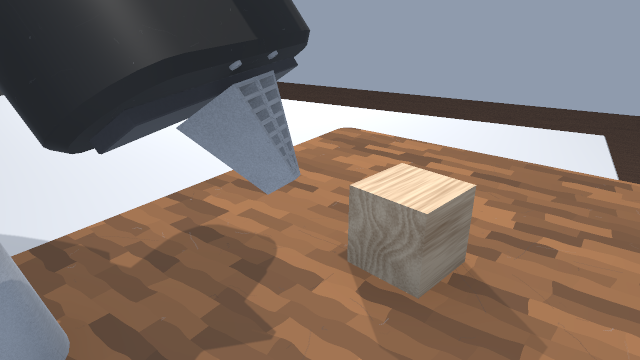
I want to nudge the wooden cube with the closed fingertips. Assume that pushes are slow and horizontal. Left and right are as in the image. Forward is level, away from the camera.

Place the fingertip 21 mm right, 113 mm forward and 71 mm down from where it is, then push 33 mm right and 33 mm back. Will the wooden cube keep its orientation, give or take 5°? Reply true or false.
false
